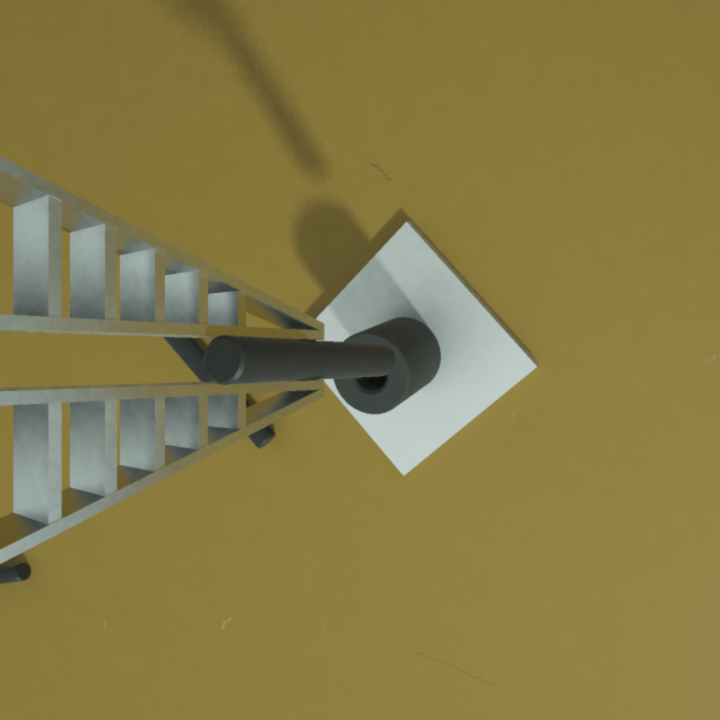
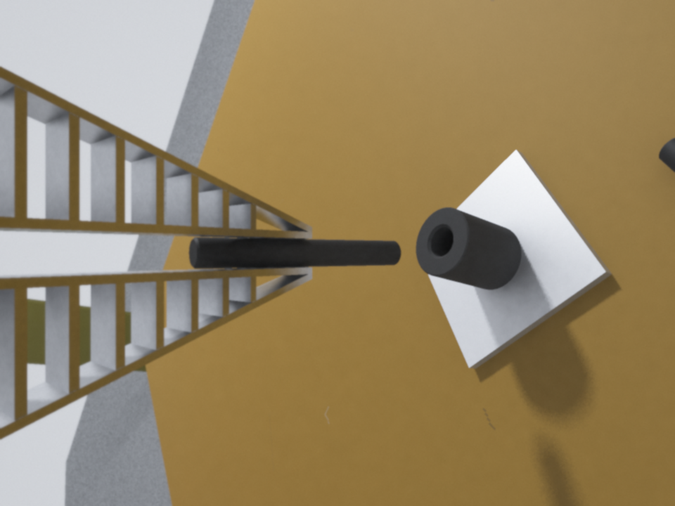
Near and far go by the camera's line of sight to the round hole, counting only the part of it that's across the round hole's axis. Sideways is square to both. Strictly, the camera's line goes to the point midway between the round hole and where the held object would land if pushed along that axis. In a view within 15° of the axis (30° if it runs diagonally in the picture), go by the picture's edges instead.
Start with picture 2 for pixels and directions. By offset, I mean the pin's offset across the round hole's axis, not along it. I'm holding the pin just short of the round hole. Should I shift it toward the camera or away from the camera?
I should shift it toward the camera.

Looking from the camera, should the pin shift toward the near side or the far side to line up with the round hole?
Near side

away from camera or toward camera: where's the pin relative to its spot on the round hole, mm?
away from camera, 6.8 mm

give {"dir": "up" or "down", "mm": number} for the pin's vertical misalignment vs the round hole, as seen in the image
{"dir": "down", "mm": 7.3}

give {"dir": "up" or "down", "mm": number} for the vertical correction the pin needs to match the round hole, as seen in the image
{"dir": "up", "mm": 7.3}

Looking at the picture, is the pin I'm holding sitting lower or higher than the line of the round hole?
lower

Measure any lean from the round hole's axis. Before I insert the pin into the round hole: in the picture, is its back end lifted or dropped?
Dropped

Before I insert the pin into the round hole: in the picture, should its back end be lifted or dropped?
Lifted
